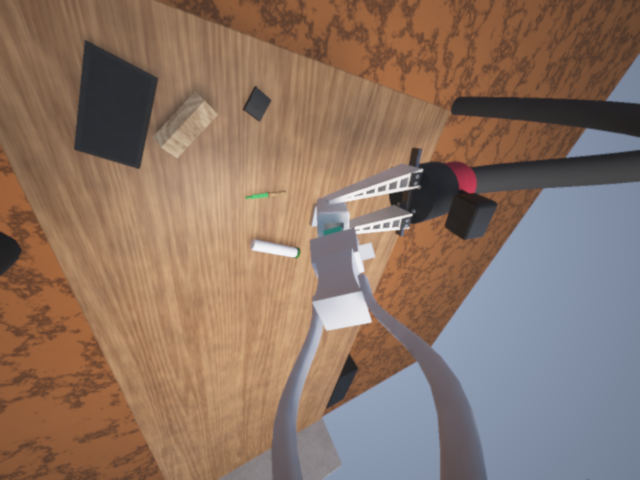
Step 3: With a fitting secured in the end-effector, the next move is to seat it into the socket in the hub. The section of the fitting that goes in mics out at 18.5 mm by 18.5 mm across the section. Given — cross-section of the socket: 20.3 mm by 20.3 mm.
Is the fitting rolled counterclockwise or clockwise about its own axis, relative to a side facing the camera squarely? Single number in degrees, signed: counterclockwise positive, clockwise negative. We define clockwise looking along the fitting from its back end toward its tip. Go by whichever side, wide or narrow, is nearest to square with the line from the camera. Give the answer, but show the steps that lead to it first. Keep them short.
Across its tip, its midline runs from (326, 237) to (342, 232)
Square to the camera, that would run from (325, 235) to (342, 234)
So it's rolled about 11° counterclockwise
Final answer: +11
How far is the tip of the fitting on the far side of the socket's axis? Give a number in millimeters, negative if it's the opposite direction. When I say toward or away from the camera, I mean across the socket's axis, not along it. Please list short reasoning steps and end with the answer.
Tip at (334, 235), socket at (334, 230)
Gap along the axis ≈ 5.2 mm
Pushed straight in, it lands at (333, 232)
Its miss has a component of 1.4 px away from the camera
Scale that way ≈ 0.8 px/mm
Offset = 1.4 / 0.8 = 1.7 mm
Final answer: +1.7
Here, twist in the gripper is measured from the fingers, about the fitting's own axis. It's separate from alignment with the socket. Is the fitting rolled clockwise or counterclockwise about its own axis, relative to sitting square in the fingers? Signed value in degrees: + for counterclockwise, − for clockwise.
-15
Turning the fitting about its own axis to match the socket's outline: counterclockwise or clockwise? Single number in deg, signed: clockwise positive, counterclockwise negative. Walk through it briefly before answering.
Across its tip, its midline runs from (326, 237) to (342, 232)
Matched to the socket, that would run from (325, 235) to (342, 234)
So it's rolled about 17° counterclockwise
Final answer: +17
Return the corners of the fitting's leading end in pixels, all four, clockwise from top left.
(323, 230), (340, 225), (344, 239), (328, 243)
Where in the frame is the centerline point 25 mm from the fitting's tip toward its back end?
(335, 249)
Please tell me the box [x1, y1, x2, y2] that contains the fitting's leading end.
[323, 225, 344, 243]
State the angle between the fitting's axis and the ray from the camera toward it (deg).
32
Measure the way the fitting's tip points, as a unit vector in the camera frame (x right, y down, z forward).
[0.02, -0.54, 0.84]
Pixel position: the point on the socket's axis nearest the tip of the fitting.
(334, 233)
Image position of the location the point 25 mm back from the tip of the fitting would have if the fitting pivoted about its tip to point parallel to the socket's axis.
(336, 249)
